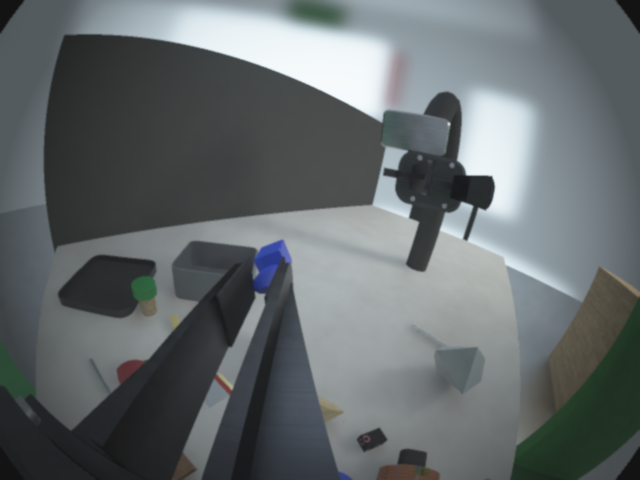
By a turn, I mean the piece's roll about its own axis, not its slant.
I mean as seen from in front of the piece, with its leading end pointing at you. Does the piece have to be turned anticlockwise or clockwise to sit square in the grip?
anticlockwise

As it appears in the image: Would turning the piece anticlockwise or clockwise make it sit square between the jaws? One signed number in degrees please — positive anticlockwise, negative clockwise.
-19

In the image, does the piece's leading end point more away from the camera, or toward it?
away

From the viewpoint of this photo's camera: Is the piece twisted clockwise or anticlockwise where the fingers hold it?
anticlockwise

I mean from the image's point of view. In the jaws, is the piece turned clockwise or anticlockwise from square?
anticlockwise
